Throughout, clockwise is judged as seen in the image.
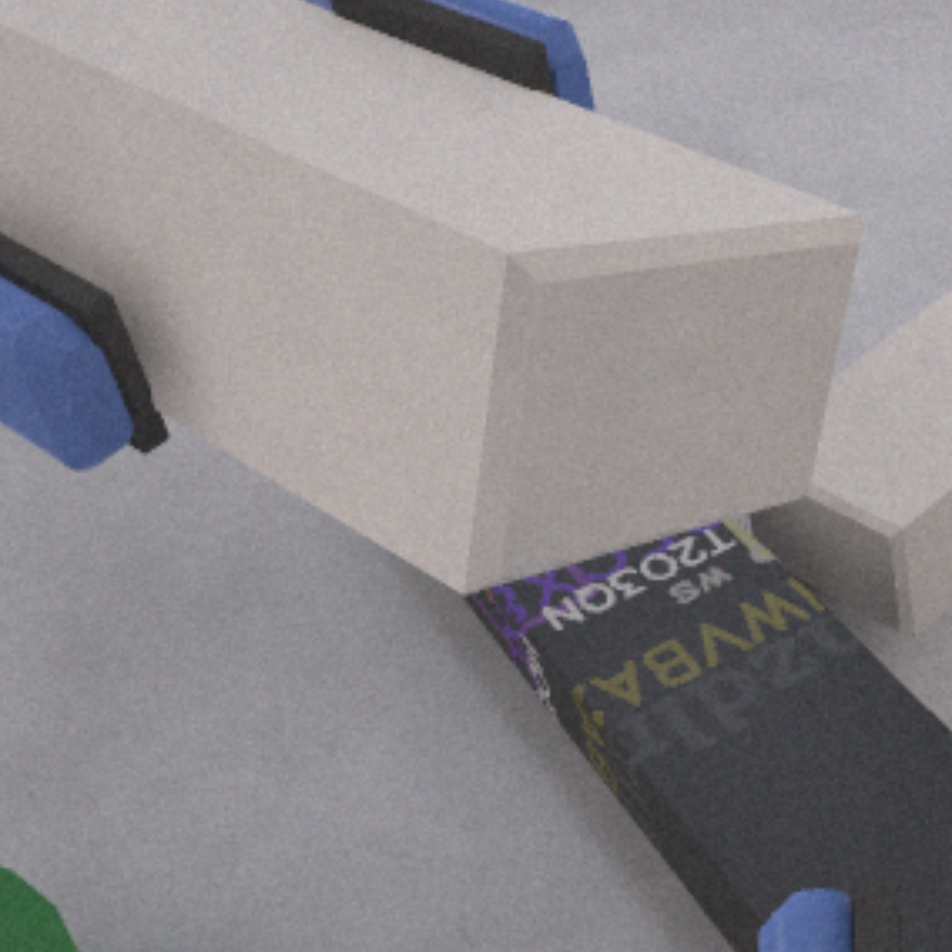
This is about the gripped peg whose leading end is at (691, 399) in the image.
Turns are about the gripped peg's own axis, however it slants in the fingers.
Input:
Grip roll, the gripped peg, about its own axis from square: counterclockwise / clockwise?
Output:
clockwise
